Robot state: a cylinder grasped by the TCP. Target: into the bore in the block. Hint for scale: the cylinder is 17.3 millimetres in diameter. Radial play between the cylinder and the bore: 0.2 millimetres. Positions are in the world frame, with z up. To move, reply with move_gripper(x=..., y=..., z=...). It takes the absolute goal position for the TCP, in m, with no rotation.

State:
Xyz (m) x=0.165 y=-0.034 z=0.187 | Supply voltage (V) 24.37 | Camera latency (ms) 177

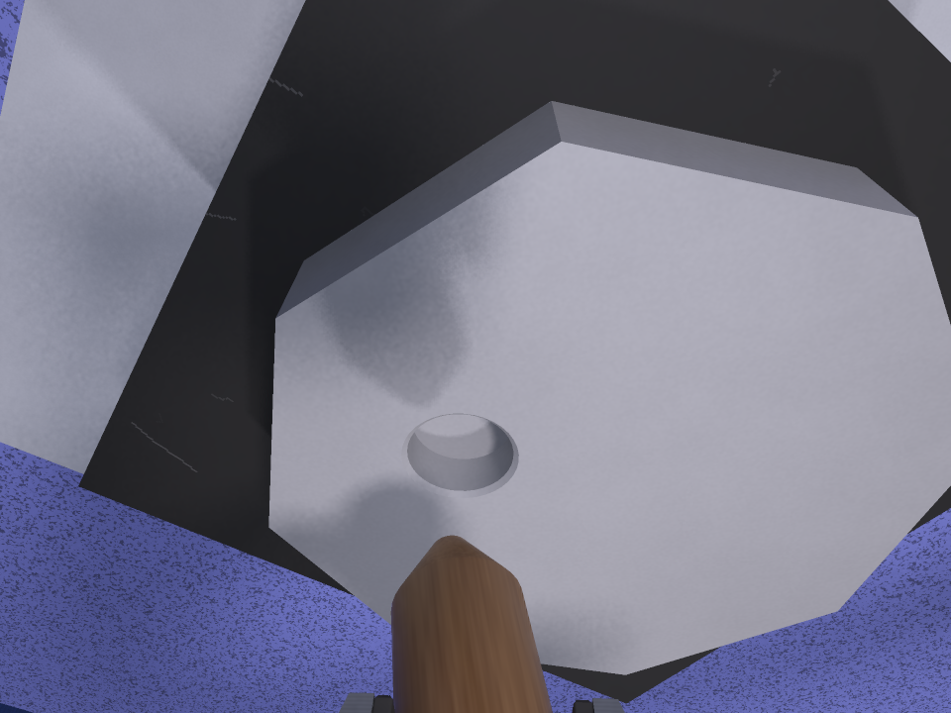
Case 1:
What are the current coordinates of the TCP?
x=0.165 y=-0.034 z=0.187
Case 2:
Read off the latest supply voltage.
24.37 V
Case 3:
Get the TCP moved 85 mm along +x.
move_gripper(x=0.250, y=-0.034, z=0.187)
